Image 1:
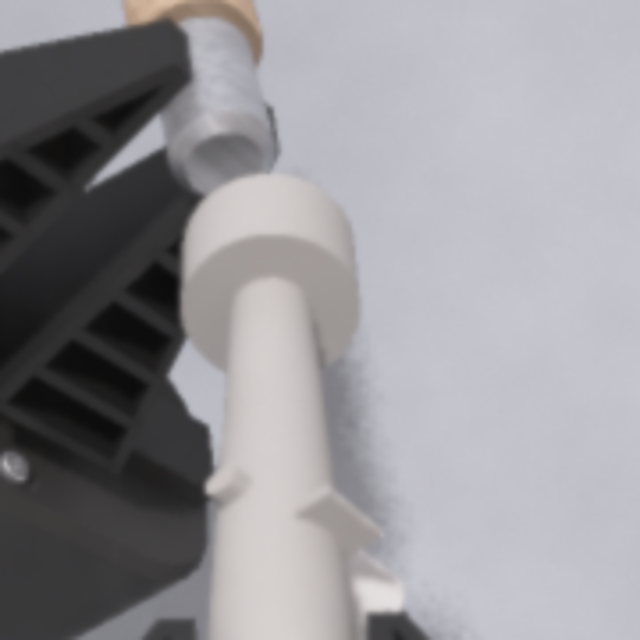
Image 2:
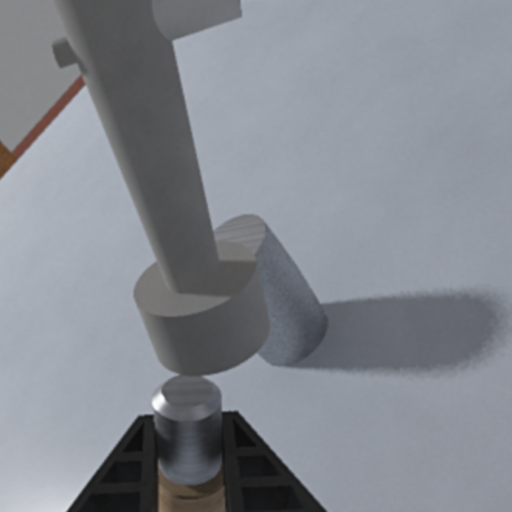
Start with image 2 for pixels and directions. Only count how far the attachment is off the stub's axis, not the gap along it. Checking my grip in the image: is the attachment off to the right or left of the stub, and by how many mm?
Right, 5 mm
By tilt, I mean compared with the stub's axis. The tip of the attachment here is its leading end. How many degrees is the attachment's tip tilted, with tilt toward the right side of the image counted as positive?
13°
